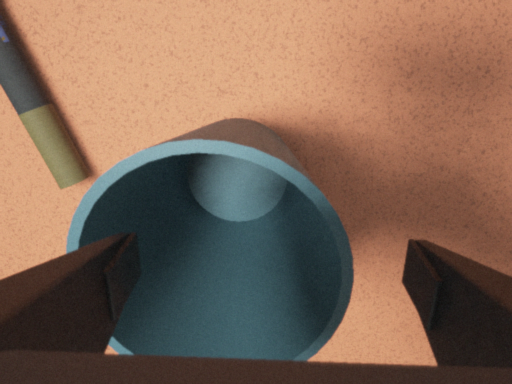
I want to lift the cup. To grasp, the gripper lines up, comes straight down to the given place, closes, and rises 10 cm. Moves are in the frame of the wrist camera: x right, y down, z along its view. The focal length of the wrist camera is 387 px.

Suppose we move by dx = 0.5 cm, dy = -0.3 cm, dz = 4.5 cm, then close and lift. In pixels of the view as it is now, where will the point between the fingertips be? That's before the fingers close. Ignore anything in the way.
(280, 227)

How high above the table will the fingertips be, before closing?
6.8 cm

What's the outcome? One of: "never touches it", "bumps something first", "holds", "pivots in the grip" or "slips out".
holds
